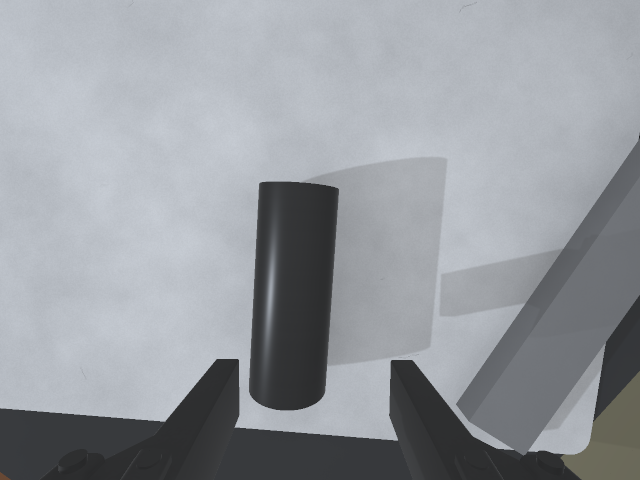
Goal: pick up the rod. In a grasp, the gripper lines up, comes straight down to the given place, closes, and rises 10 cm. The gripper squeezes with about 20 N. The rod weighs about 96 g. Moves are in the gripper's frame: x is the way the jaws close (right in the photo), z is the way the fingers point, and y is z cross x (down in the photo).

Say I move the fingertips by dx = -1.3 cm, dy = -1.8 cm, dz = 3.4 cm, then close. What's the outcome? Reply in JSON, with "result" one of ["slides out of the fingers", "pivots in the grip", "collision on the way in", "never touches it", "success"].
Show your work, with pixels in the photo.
Open fingertips: [230, 311] and [346, 312]
Their height above the table: 1.9 cm
Way in: clear.
The fingers overlap it by 1.8 cm from their tips.
Width at the pads: 3.8 cm
Once gripped, the pads press on it about 5° from head-on.
Weight: about 96 g
Center of mass: [293, 288], 1.1 cm horizontally from the middle of where it's gripped
The pads can hold that.
Answer: {"result": "success"}

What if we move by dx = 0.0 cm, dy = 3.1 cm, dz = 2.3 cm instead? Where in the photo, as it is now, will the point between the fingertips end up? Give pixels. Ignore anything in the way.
[314, 425]

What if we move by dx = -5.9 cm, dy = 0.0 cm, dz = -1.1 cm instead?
[136, 406]

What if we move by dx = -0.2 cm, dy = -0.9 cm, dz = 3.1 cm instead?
[310, 332]

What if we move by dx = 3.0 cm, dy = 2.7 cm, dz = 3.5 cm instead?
[374, 401]
